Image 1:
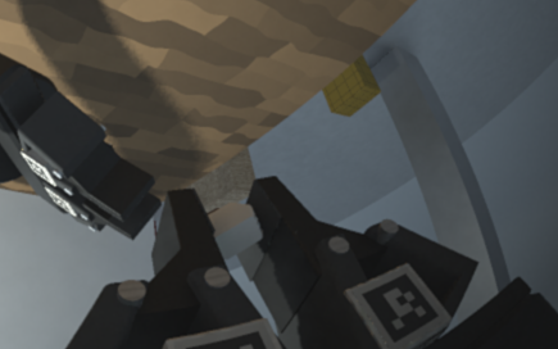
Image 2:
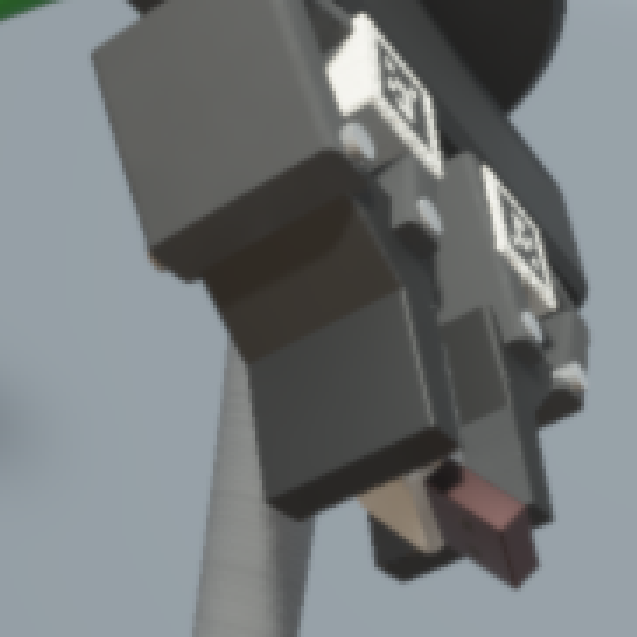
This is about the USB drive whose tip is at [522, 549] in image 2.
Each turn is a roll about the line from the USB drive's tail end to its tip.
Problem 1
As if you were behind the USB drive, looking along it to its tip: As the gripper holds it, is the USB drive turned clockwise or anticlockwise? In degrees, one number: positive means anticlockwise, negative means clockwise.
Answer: +22
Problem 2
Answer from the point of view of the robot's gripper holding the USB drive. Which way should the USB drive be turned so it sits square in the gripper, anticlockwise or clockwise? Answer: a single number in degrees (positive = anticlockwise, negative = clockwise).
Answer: -22
